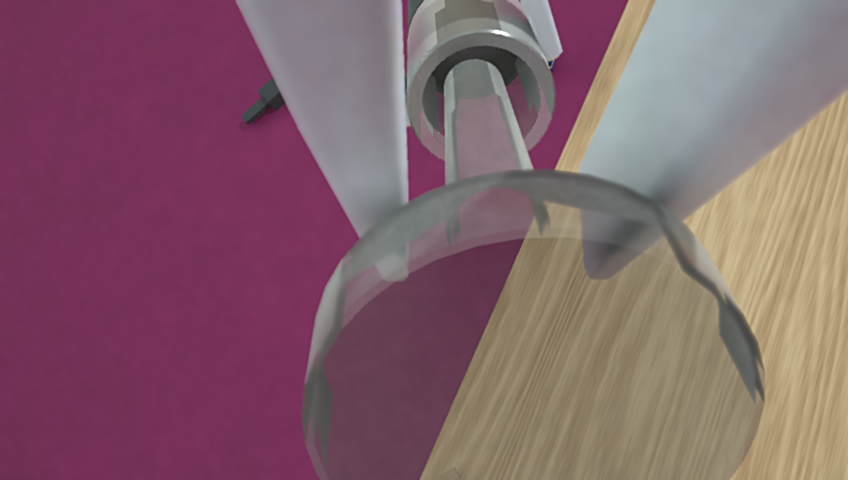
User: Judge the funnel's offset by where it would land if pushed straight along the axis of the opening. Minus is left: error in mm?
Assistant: -1 mm
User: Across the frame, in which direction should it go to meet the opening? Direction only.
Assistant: right
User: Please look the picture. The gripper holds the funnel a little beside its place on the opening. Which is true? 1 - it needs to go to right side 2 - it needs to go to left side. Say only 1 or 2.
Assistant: 1
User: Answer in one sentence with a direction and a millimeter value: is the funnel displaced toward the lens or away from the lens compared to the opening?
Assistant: It is displaced 5 mm toward the lens.
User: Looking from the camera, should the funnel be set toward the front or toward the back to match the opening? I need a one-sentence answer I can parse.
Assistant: It should be set toward the back.
